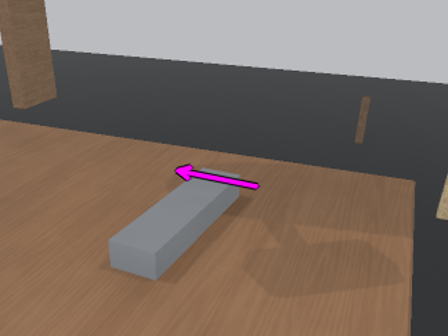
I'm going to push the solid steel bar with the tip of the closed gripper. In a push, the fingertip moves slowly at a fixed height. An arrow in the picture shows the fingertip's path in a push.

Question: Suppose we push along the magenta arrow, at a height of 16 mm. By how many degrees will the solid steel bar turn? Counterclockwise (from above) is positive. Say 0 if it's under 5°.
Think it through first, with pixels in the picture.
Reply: The push goes from (256, 186) to (178, 170).
In the picture, it goes mostly left.
The center of mass is at (183, 215). Projected to the push's height, it's at (183, 208).
The push's line passes above the center of mass.
Pushing left, above the center of mass, turns it counterclockwise.
Answer: 36
